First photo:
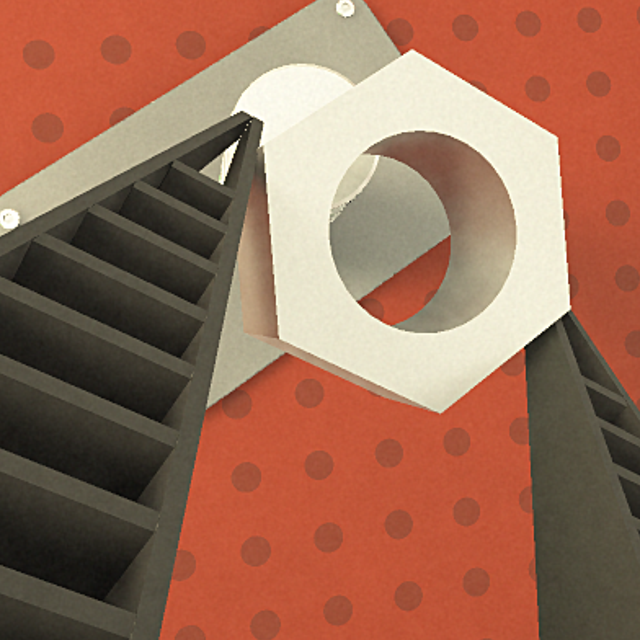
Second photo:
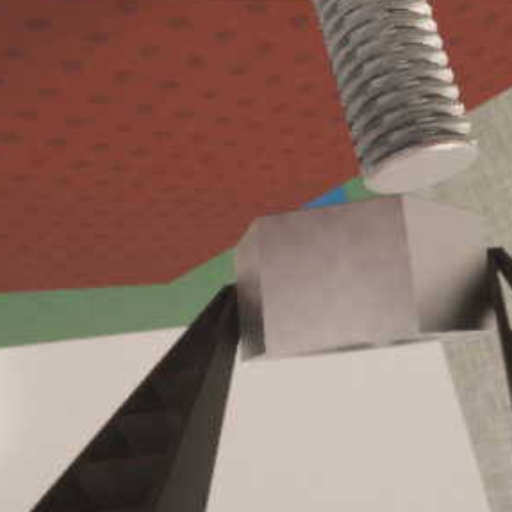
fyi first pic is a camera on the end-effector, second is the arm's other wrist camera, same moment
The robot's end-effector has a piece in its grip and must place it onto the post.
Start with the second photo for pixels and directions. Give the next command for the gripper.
Swing the piece's tail end 9° right, pivoting on its leading end. Move the piece 15.1 mm right and 11.0 mm away from the camera. Then slide it straight on.
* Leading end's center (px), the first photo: x=371, y=241
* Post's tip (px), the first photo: x=307, y=137
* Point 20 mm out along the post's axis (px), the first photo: x=325, y=102
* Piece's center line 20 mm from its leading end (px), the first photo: x=425, y=232
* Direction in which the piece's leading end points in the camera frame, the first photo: [-0.36, 0.01, 0.93]
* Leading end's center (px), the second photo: x=354, y=229
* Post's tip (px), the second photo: x=422, y=172
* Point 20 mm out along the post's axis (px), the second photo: x=451, y=268
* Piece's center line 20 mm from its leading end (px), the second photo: x=366, y=344
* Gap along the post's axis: 10.2 mm
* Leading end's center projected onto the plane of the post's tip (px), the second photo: x=339, y=176
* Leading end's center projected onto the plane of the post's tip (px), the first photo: x=358, y=249
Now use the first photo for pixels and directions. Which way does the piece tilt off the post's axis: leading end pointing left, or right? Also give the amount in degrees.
Left, 8°
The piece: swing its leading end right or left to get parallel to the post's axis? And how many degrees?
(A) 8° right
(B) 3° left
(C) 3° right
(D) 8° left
A
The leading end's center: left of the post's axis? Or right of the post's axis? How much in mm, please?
Right, 8.0 mm
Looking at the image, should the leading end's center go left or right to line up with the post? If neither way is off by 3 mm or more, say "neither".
Left
